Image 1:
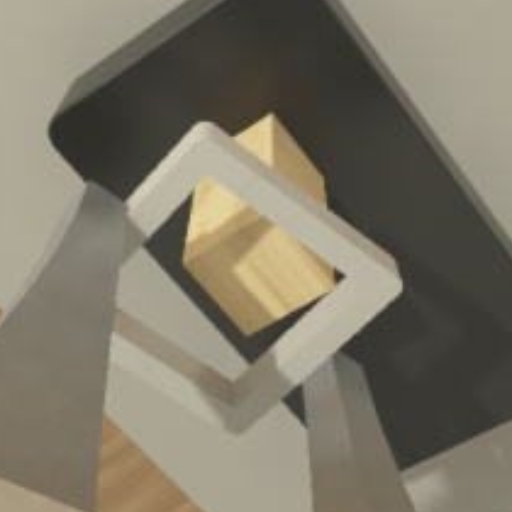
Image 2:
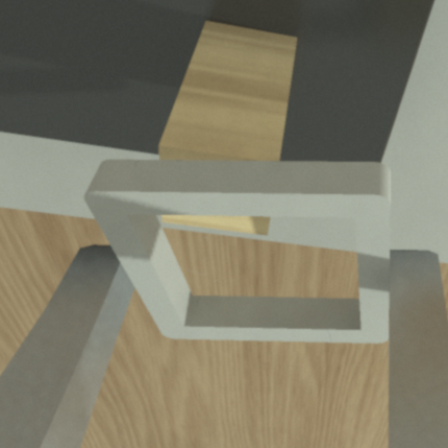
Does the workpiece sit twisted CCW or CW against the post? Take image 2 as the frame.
It sits twisted 14° CCW.

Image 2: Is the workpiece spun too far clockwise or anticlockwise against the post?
anticlockwise

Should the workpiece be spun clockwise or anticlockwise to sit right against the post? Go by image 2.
clockwise

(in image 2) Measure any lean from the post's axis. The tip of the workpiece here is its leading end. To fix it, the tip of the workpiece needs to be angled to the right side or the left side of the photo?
It needs to be angled to the left side.

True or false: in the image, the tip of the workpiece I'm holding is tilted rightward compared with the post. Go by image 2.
True

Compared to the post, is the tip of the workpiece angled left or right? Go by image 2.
Right.

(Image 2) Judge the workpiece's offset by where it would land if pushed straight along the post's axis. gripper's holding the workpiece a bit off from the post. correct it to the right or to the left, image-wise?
to the left

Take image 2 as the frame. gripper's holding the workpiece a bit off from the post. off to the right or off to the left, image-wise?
to the right

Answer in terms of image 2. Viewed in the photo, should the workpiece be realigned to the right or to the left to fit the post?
Left

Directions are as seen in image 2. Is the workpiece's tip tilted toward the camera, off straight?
Yes.

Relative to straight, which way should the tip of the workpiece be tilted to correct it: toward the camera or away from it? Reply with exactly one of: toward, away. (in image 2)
away
